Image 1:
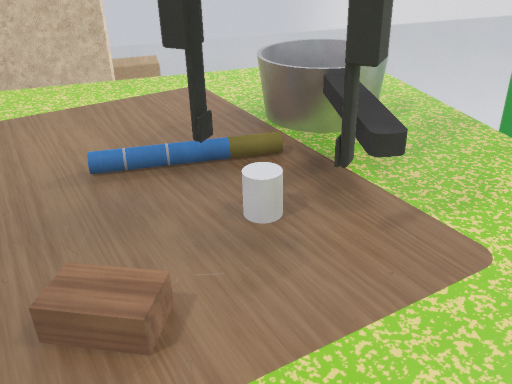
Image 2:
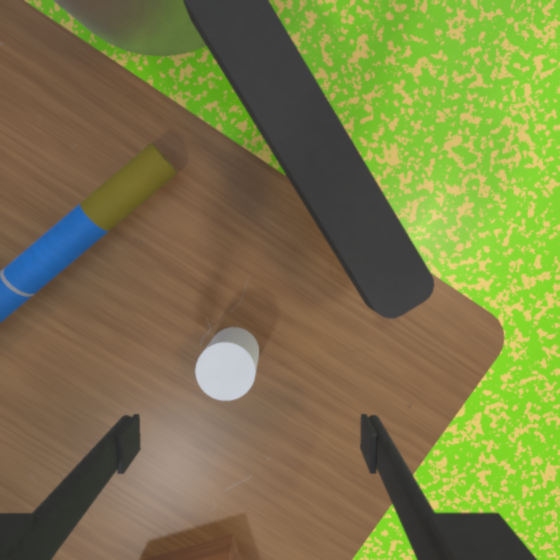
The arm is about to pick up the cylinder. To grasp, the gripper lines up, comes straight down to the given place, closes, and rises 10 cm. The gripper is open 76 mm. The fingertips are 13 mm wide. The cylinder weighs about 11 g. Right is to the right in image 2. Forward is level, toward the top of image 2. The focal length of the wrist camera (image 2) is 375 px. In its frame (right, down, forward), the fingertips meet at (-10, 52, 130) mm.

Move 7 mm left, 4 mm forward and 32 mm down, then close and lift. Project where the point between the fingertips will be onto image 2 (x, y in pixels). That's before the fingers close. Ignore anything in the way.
(239, 385)

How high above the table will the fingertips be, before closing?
18 mm

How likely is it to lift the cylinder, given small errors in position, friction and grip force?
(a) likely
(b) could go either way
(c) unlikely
b
